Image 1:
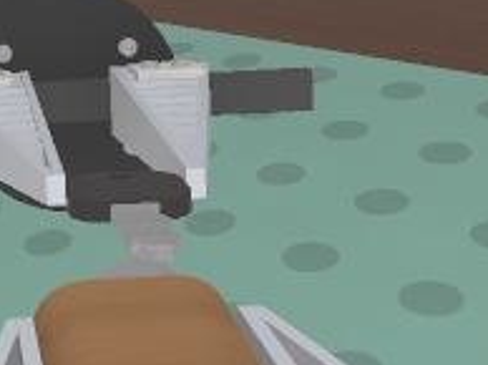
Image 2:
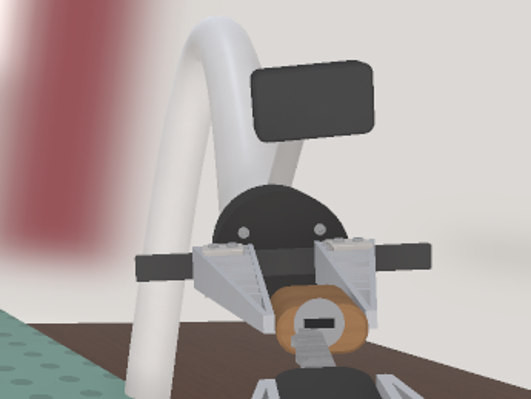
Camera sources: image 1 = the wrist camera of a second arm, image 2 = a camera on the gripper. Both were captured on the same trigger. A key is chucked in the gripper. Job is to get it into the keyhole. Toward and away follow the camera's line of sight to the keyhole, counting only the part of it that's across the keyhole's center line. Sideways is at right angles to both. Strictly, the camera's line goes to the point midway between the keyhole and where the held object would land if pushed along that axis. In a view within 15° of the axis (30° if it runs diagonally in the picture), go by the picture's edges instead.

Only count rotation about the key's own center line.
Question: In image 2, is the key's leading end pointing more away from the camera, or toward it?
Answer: Away
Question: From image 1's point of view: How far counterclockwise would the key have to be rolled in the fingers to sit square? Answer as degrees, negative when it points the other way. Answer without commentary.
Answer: 0
